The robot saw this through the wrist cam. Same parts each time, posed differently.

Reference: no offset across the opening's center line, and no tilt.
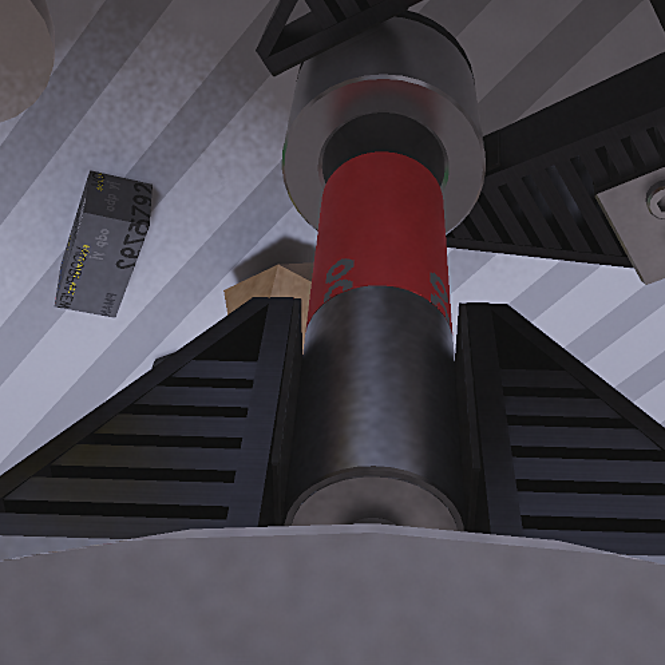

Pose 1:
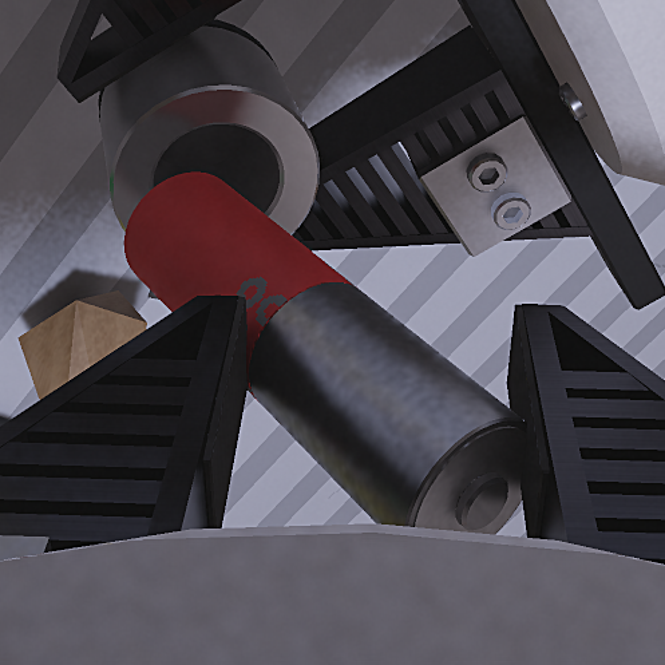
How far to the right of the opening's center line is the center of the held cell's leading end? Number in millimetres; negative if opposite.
-5.5
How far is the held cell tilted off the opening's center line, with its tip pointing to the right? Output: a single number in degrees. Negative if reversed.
-21
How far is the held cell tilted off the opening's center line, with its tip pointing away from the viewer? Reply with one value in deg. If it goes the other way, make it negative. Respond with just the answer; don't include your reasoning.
-3
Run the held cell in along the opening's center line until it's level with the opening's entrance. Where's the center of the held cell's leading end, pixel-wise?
(172, 192)
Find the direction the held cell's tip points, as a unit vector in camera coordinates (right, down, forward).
[-0.59, -0.41, 0.69]

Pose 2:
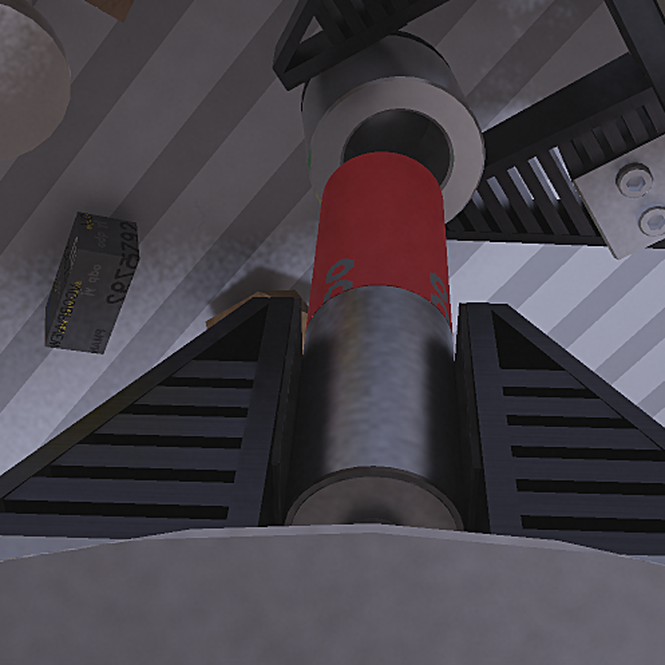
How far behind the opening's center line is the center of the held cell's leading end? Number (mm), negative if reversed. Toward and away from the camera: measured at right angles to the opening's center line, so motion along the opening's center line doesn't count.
-7.2
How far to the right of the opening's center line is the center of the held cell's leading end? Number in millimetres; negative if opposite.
-3.3
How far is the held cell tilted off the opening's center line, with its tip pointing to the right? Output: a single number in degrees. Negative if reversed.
8
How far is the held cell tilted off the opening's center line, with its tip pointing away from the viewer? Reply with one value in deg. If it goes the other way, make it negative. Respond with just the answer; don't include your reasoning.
-3
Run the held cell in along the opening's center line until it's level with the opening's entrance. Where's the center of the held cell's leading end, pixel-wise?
(362, 123)
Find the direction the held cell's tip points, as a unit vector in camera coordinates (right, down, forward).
[0.03, -0.50, 0.86]

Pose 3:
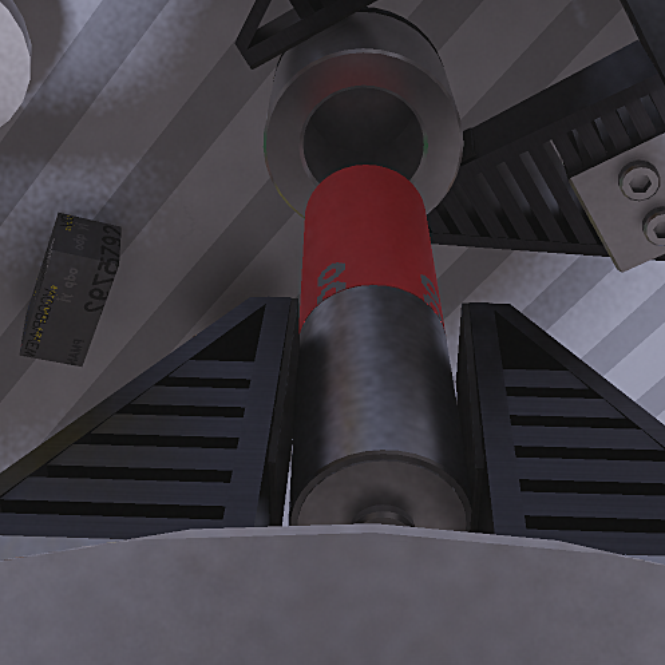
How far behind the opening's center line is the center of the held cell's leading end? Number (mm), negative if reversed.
4.6
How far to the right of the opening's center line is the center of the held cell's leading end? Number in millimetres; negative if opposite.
-0.3
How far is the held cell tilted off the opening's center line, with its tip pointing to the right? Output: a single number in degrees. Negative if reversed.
0
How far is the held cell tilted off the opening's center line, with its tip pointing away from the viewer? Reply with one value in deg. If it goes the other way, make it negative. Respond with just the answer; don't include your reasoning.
-4
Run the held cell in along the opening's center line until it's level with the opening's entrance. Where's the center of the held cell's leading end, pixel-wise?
(363, 180)
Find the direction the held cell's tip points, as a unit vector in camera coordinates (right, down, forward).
[-0.03, -0.45, 0.89]

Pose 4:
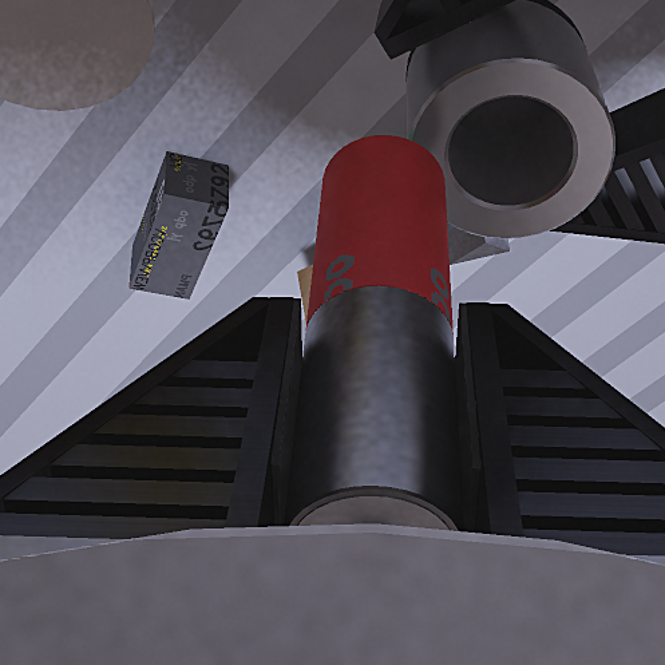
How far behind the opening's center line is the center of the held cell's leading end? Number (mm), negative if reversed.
-1.7
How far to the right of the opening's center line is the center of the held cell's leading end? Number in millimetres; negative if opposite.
-15.4
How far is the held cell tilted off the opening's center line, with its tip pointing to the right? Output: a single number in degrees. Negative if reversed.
0
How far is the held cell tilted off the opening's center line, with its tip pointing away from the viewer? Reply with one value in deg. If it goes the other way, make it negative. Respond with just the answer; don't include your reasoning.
-3
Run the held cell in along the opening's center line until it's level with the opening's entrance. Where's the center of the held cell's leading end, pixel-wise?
(384, 152)
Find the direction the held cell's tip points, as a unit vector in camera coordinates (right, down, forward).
[0.03, -0.57, 0.82]

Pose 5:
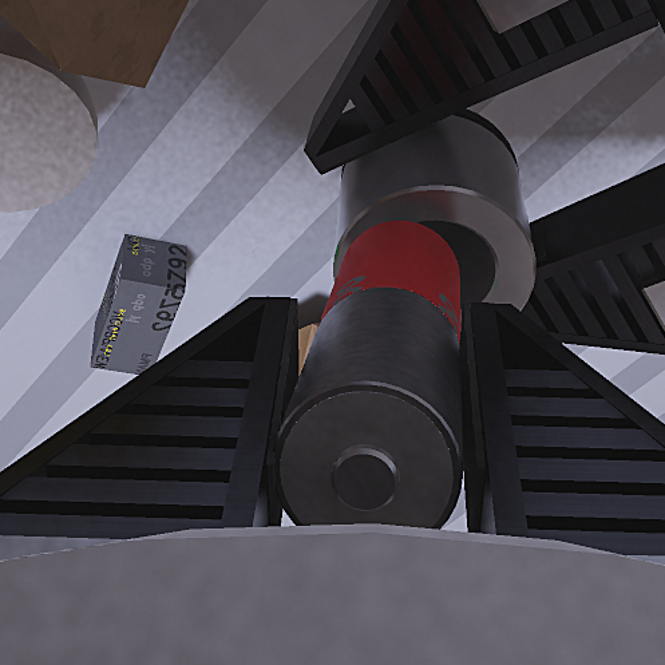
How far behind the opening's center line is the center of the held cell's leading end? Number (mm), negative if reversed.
-3.0
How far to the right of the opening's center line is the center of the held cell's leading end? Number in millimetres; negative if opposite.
-4.2
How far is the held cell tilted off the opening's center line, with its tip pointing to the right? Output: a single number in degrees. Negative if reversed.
2
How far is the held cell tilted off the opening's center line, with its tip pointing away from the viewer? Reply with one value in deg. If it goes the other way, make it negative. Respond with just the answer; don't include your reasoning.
19
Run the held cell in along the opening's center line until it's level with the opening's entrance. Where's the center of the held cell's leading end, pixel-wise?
(400, 255)
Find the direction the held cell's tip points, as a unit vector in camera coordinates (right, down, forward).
[0.08, -0.21, 0.97]

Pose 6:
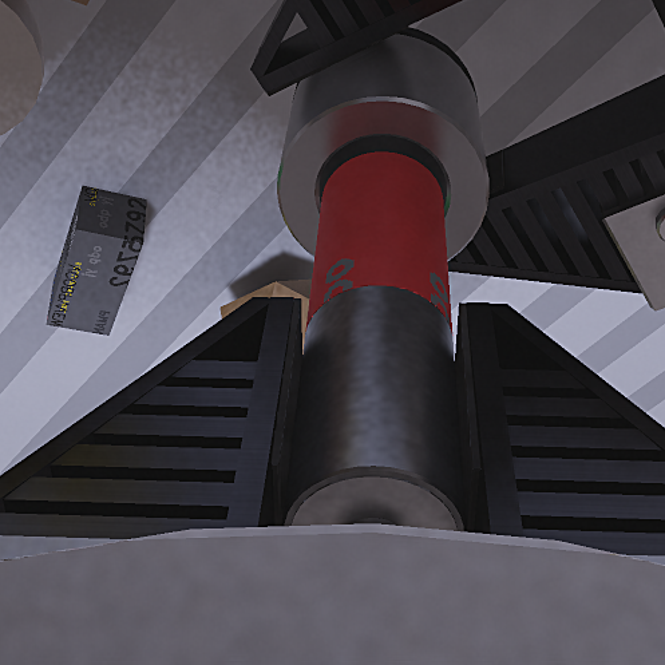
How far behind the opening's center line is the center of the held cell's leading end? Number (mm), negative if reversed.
0.0
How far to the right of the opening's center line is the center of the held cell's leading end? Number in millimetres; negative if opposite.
0.0
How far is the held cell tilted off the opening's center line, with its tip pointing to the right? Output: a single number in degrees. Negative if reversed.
0
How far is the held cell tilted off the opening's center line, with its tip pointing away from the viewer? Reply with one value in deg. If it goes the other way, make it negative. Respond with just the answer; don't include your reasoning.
0
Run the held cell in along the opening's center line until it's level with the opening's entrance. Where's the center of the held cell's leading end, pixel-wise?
(382, 194)
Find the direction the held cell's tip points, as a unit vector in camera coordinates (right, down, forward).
[0.03, -0.50, 0.86]
